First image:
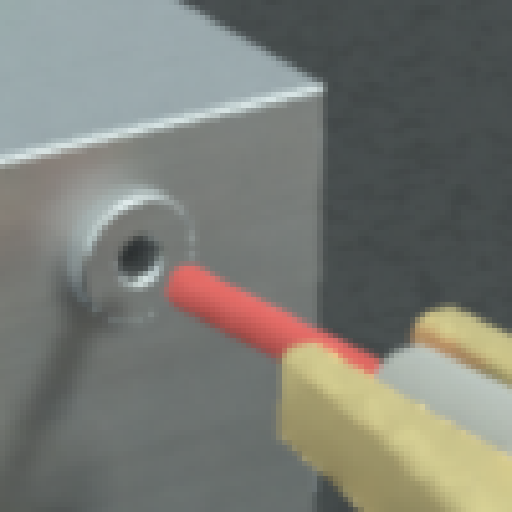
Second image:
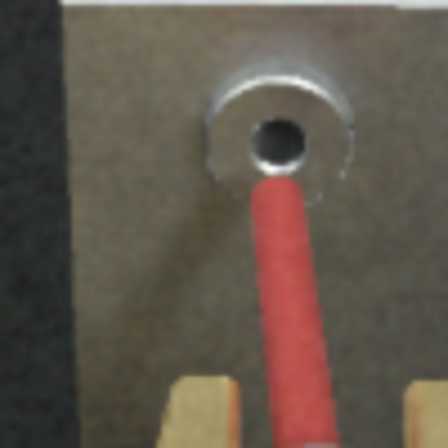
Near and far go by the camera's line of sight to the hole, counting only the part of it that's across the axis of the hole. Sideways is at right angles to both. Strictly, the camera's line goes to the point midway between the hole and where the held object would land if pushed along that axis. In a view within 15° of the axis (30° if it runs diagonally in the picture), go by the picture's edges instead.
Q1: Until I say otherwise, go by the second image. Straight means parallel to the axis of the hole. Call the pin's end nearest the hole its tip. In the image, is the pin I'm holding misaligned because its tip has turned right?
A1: No
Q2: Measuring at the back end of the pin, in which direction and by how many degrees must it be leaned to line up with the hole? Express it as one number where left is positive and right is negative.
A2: +5°
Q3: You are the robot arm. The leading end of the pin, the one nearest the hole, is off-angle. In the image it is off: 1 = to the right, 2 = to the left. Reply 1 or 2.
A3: 2
